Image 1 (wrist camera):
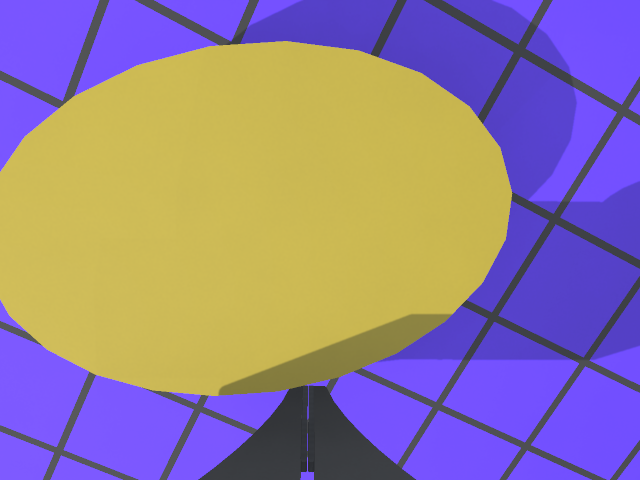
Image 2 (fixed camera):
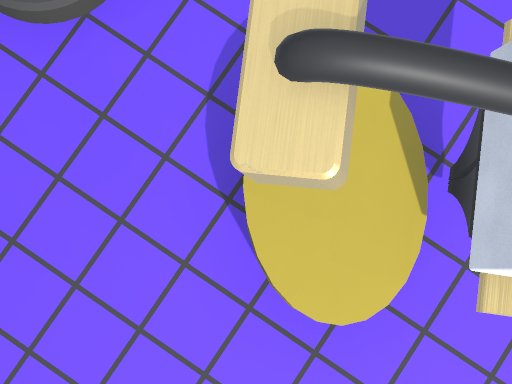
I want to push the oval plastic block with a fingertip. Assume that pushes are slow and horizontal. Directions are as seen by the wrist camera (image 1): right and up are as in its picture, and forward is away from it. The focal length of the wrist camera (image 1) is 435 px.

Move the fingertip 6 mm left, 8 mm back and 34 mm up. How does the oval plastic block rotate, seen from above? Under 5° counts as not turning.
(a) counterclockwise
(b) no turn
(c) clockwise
b

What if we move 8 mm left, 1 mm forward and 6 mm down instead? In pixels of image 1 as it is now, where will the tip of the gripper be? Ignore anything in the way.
(282, 409)

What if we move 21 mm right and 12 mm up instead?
(373, 353)

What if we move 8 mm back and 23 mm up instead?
(307, 324)

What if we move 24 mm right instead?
(381, 390)

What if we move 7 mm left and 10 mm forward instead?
(288, 380)

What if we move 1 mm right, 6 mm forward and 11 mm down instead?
(311, 416)
